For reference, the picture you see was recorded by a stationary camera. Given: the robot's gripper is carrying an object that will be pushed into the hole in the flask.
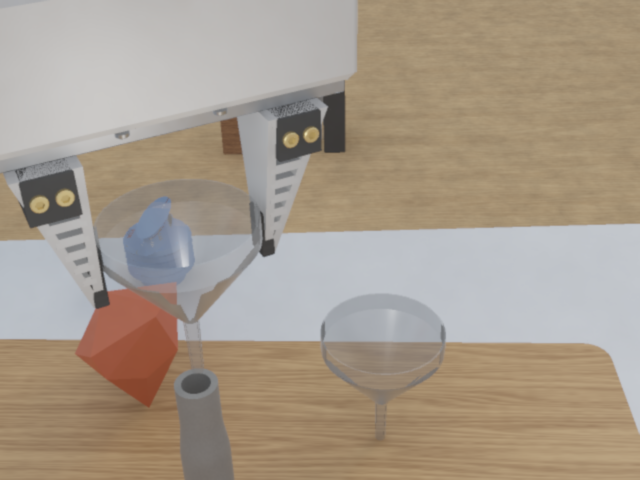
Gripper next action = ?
It's lined up and straight, so slide it straight in.

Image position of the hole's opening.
(195, 383)

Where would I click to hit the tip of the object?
(197, 369)

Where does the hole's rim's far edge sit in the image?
(194, 373)

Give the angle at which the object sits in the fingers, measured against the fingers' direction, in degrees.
0

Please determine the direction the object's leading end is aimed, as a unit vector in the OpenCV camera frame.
[0.02, 0.83, 0.56]

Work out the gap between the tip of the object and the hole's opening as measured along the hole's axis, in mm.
5.7

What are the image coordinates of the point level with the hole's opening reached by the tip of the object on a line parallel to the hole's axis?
(199, 379)
